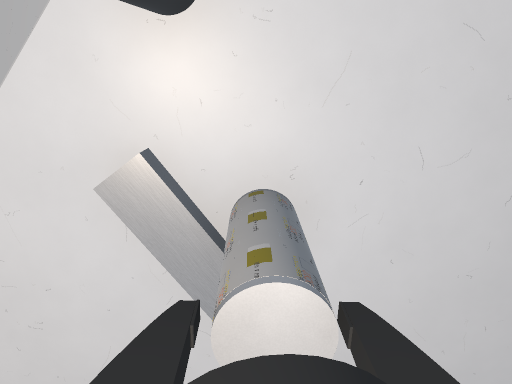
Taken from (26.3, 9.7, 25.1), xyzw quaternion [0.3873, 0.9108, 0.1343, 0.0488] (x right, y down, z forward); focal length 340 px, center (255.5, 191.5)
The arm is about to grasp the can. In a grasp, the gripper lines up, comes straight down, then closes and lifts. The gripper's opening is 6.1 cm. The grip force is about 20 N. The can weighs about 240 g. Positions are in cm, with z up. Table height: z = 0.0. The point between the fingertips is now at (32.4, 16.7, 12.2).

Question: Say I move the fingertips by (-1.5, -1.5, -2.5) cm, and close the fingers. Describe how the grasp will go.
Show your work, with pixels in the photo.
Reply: Open fingertips: (204, 241) and (327, 243)
Their height above the table: 9.7 cm
Way in: clear.
The fingers overlap it by 3.7 cm from their tips.
They only catch its edge, so the first finger pushes it aside.
Answer: A finger catches its edge, and pushes it aside.
